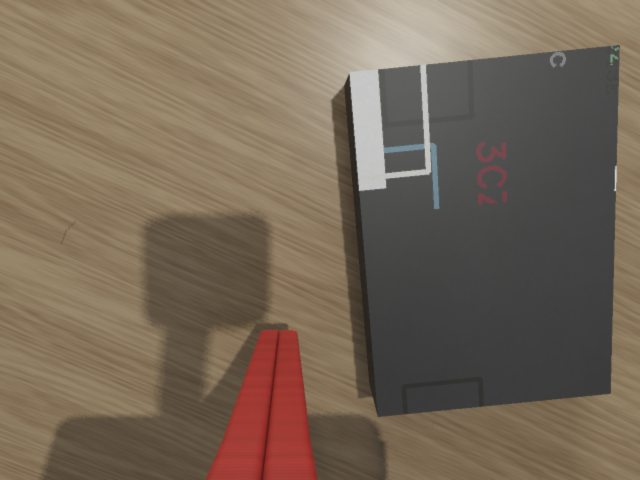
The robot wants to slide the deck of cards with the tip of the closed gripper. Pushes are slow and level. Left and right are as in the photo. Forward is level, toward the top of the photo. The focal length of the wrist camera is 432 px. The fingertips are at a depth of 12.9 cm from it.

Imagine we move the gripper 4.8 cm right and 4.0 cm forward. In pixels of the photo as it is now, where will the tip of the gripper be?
(448, 203)

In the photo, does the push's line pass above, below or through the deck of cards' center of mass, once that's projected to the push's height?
Above it

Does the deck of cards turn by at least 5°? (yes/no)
yes

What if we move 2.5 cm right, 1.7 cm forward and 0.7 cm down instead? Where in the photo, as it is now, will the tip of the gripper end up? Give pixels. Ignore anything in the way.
(360, 273)
